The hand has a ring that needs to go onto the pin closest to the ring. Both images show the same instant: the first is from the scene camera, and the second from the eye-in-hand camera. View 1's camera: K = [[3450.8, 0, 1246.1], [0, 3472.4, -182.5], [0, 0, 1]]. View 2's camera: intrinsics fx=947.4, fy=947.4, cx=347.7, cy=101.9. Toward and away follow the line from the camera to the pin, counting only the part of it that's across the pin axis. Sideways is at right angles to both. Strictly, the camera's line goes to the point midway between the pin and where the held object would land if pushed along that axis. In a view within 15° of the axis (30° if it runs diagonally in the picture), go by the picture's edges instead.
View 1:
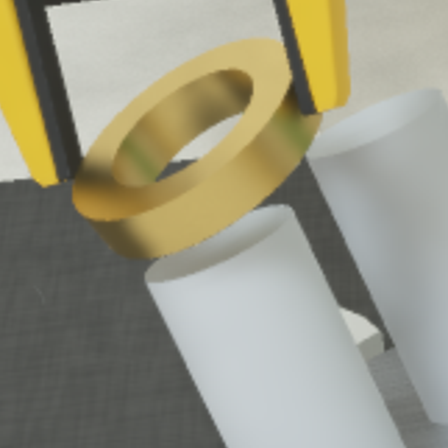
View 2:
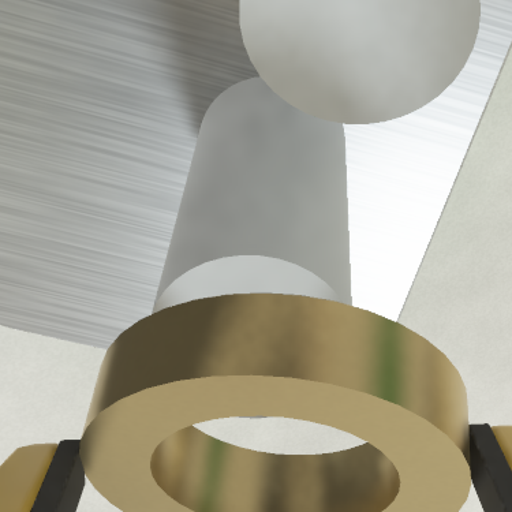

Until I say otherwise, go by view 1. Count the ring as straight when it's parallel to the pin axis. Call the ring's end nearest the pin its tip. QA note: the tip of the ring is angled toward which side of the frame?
Right
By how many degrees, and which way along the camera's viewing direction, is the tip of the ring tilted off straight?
14° away from the camera
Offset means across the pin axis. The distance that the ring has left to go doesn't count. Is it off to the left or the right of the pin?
right
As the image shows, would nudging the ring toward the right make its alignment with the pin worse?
Yes
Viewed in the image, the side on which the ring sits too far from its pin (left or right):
Right
